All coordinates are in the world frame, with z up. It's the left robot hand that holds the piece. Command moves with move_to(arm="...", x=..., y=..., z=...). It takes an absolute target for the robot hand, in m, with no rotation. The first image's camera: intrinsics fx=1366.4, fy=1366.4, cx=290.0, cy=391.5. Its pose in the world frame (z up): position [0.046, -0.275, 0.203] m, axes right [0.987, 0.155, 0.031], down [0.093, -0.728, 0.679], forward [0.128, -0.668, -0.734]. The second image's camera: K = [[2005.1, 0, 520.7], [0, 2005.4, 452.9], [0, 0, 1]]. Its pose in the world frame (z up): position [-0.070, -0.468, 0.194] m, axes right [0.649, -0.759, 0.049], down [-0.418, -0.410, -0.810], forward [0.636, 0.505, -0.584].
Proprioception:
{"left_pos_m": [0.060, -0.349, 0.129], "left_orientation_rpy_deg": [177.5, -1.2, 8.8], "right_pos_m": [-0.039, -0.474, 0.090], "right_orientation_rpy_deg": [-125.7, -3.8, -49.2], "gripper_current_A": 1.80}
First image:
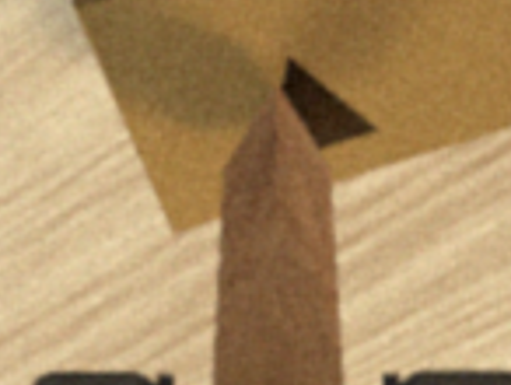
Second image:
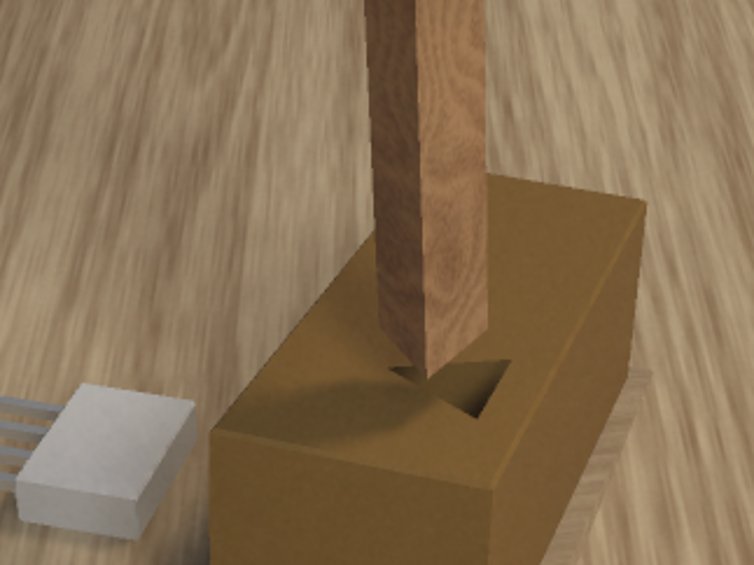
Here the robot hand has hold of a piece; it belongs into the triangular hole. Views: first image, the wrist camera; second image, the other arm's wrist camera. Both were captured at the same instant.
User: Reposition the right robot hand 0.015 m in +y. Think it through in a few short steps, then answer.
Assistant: Now at [-0.039, -0.474, 0.090]
Move by [0.000, 0.015, 0.000]
x: -0.039 + 0.000 = -0.039
y: -0.474 + 0.015 = -0.459
z: 0.090 + 0.000 = 0.090
So: move_to(arm="right", x=-0.039, y=-0.459, z=0.090)
